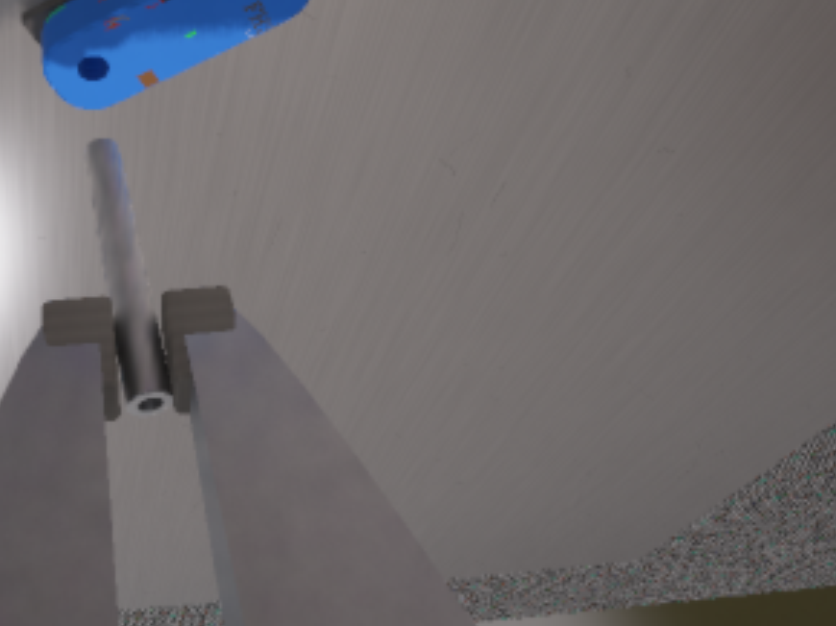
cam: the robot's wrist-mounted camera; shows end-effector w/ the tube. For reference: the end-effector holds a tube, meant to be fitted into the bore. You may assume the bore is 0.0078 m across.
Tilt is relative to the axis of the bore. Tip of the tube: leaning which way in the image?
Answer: Left
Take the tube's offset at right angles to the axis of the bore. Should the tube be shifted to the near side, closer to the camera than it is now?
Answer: No
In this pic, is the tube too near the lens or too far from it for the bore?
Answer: Too near
